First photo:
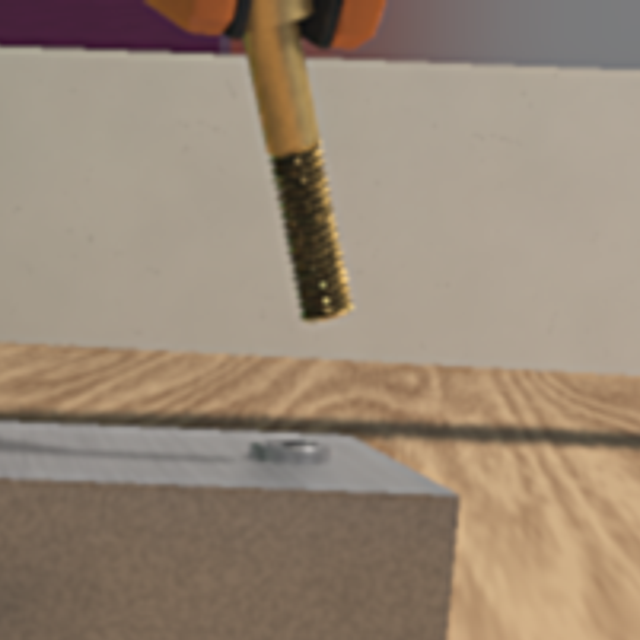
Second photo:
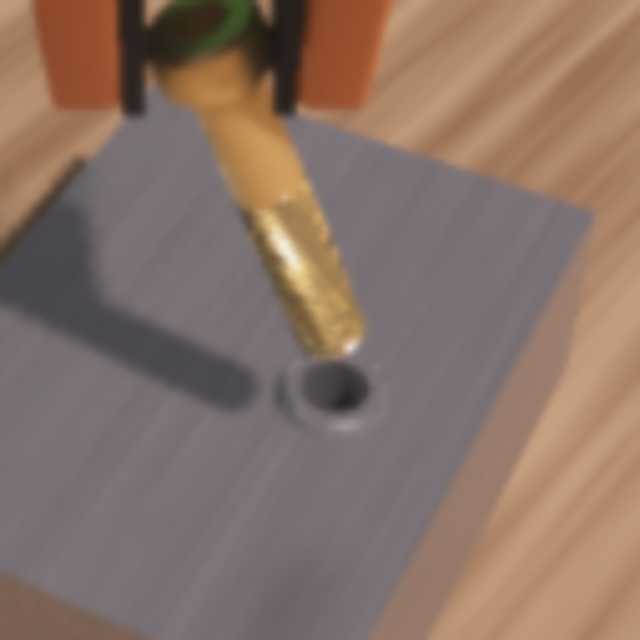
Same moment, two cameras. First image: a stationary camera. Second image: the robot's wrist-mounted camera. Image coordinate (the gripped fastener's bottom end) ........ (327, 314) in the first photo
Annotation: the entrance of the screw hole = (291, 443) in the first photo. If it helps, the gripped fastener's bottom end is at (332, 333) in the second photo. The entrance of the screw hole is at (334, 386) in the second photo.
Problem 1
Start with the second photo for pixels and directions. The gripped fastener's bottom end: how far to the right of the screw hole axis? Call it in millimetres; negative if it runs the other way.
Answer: -0.5
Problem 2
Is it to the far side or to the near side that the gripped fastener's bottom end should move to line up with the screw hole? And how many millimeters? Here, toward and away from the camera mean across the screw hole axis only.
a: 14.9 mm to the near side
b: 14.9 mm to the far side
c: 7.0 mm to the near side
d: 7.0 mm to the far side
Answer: d
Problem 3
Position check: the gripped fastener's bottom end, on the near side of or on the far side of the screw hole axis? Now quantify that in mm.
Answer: Near side, 7.0 mm
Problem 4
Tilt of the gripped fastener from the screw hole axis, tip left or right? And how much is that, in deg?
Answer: Right, 19.1 deg
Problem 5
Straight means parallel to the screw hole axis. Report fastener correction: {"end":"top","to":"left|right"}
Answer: {"end":"top","to":"right"}
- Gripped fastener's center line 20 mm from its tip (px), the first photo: (289, 126)
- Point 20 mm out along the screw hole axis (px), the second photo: (346, 229)
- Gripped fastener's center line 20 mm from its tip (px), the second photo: (259, 164)
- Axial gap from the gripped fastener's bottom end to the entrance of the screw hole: 14.4 mm
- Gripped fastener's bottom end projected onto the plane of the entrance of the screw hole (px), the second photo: (323, 445)
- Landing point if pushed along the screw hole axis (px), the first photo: (317, 449)
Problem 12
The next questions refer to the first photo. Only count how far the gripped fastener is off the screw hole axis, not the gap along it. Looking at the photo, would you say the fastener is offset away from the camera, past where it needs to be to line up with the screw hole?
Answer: No
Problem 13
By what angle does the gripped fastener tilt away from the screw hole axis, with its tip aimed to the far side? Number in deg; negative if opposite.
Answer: 11.0
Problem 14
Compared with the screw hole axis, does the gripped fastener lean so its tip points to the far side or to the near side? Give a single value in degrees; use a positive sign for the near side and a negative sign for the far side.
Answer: -11.0
